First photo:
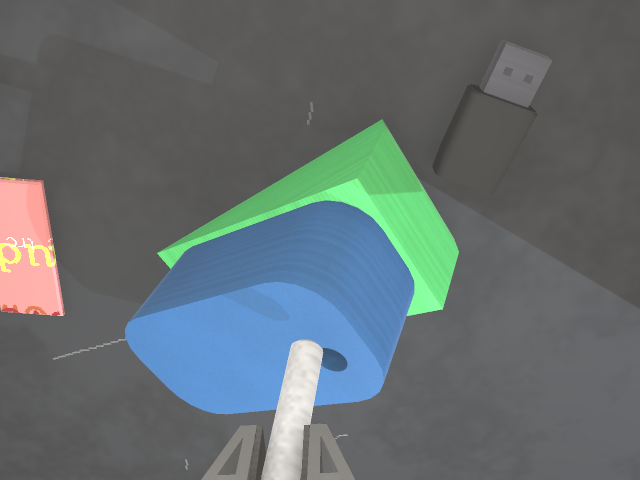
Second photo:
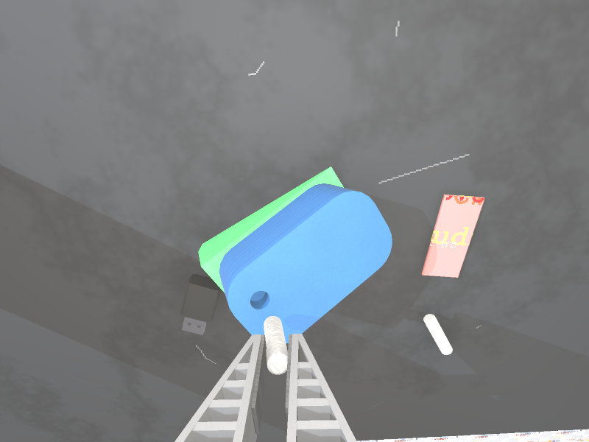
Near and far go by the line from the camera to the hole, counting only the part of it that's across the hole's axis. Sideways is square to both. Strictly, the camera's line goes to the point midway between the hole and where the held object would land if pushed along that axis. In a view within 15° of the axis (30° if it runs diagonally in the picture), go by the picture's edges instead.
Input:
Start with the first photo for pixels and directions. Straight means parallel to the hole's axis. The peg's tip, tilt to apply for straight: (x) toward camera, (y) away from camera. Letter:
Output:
y
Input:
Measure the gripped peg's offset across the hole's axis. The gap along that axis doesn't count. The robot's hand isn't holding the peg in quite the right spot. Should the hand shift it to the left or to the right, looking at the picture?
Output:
It should shift it to the right.
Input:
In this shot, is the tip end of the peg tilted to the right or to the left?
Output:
It's tilted to the left.
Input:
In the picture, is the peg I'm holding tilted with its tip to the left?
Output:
Yes
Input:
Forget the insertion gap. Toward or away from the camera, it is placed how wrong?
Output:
Too much toward the camera
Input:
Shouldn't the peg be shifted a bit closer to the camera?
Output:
No
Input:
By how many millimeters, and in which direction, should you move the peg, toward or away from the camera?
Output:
7 mm away from the camera
